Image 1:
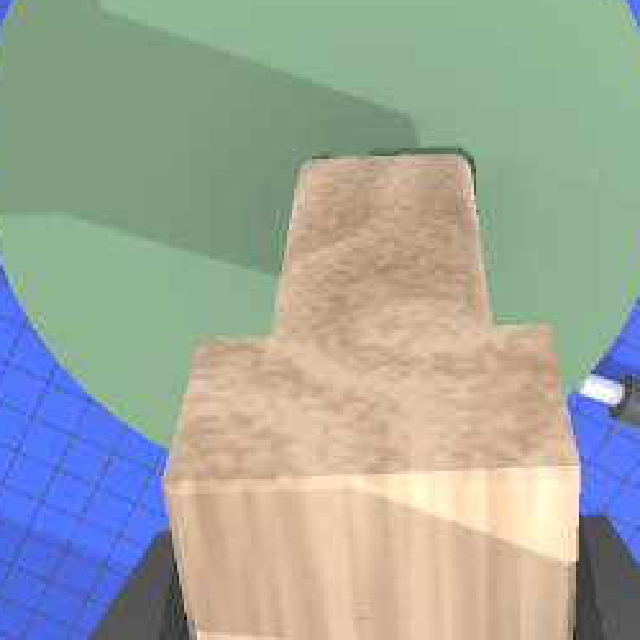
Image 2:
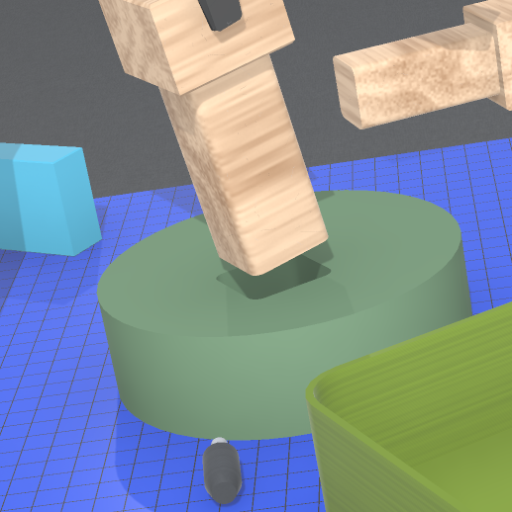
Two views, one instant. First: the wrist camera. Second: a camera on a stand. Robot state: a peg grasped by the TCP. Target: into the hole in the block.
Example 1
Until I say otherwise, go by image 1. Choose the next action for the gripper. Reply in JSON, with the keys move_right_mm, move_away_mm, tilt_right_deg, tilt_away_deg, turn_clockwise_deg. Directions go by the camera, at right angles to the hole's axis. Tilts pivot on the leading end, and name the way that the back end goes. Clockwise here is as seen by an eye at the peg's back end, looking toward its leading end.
{"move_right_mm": 1.2, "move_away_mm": 2.3, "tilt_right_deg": -1, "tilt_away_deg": -9, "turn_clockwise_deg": 0}
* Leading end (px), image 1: x=388, y=235
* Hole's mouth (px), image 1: x=394, y=231
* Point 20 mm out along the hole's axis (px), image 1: x=393, y=263
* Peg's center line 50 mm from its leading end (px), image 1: x=385, y=376
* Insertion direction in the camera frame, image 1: [-0.01, -0.39, 0.92]
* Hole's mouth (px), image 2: x=273, y=274
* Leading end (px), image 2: x=273, y=246
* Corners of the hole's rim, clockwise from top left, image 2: x=211, y=277, x=290, y=248, x=335, y=271, x=254, y=301
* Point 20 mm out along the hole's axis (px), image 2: x=263, y=222
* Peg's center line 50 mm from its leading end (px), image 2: x=230, y=120
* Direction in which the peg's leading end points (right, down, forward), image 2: [0.29, 0.85, 0.43]
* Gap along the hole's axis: 10 mm
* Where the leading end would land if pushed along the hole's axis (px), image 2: x=277, y=271
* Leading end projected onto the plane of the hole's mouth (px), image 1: x=388, y=220
